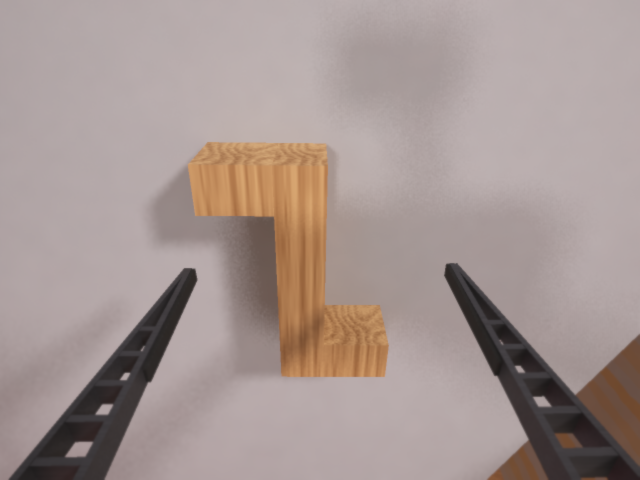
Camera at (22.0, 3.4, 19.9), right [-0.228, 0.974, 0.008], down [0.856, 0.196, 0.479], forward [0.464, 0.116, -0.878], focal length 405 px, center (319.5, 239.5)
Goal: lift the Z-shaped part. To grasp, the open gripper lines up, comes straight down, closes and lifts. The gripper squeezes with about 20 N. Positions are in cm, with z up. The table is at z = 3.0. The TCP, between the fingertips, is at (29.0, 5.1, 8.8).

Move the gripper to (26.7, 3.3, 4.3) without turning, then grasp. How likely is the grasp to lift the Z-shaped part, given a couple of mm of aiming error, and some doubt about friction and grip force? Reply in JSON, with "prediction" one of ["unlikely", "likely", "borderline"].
{"prediction": "unlikely"}

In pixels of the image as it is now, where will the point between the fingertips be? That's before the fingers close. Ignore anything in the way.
(288, 152)

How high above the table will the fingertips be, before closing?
1.3 cm

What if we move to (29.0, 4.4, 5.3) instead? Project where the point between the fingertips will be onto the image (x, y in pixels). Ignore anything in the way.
(302, 221)

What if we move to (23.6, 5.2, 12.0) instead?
(390, 138)
